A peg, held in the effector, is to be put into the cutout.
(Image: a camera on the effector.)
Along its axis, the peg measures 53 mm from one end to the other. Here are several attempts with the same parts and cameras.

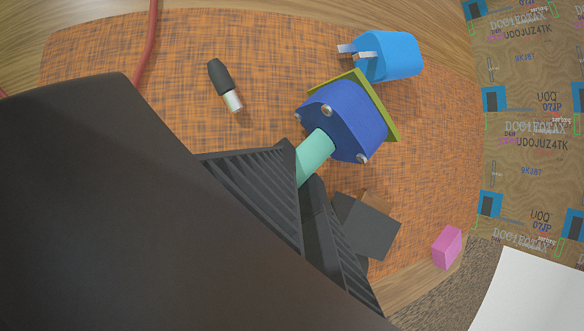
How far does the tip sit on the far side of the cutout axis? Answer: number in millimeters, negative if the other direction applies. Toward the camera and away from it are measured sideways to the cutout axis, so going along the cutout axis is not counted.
0
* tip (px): x=326, y=138

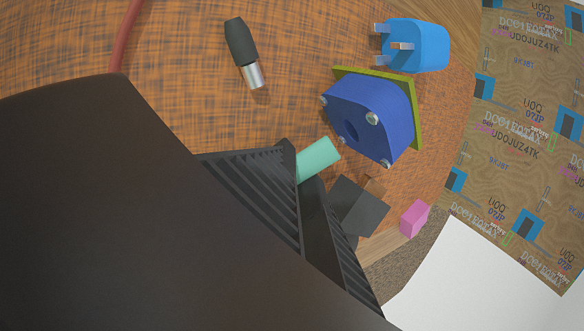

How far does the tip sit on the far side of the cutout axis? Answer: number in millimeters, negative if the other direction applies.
0
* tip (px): x=334, y=146

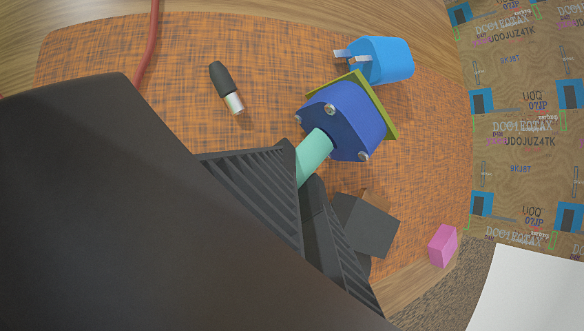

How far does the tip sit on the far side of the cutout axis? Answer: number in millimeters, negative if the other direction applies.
-1
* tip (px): x=324, y=138

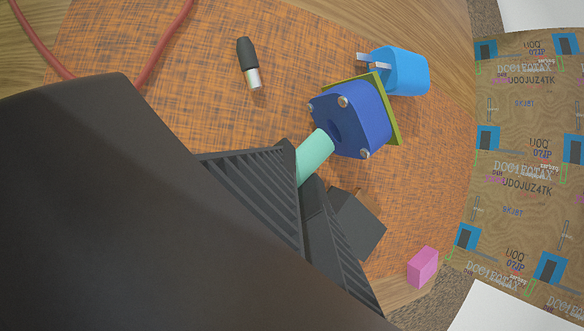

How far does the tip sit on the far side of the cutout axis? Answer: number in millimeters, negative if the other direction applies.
-5
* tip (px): x=326, y=138

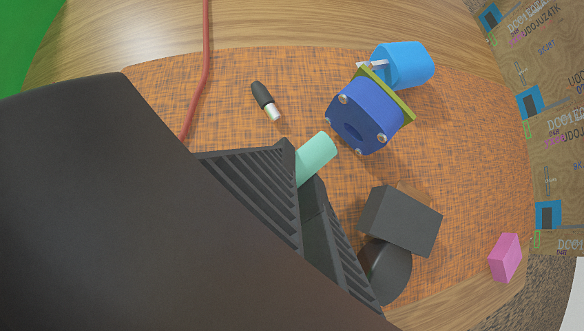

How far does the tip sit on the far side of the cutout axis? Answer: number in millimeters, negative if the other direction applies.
-10
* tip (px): x=329, y=142

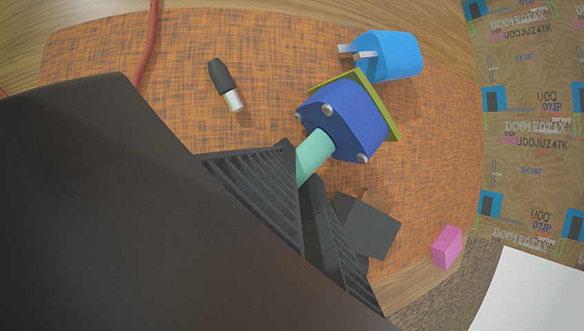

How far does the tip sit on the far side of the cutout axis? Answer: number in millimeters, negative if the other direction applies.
0
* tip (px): x=326, y=138

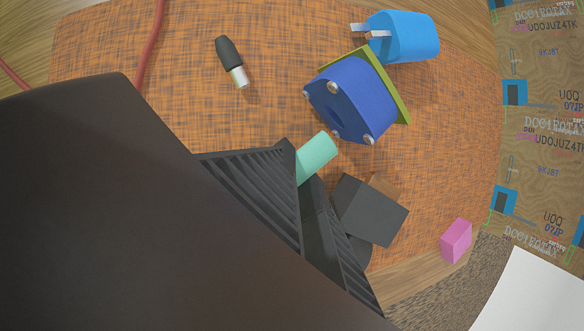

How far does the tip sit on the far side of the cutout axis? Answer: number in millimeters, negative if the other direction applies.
3
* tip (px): x=330, y=141

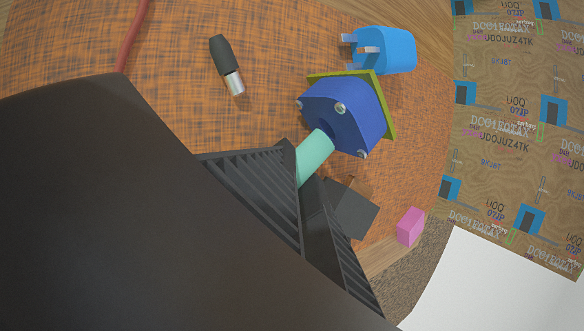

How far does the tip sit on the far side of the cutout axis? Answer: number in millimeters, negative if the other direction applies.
0
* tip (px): x=325, y=138
